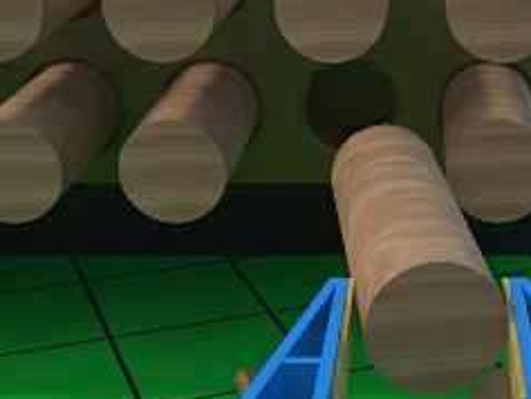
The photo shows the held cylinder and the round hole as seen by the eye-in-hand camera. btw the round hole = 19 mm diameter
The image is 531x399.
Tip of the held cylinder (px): (384, 176)
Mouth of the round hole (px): (350, 109)
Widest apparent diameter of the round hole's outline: 92 px
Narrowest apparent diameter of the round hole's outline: 89 px
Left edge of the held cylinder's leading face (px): (331, 179)
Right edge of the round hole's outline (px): (395, 109)
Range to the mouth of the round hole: 26.8 cm
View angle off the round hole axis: 15°
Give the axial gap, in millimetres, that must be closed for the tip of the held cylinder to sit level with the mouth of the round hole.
Hard to tell from nearly end-on: about 40 to 67 mm. A side view would settle it.
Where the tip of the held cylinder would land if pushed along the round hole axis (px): (391, 113)
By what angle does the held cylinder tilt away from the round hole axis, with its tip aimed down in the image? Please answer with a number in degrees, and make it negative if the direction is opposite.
0
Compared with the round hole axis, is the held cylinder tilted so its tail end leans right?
Yes
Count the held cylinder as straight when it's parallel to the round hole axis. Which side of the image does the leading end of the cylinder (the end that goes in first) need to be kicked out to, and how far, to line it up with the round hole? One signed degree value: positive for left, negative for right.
-8°
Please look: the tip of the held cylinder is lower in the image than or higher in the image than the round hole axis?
Lower
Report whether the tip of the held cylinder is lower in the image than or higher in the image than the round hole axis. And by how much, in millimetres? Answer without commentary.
Lower, 1.0 mm
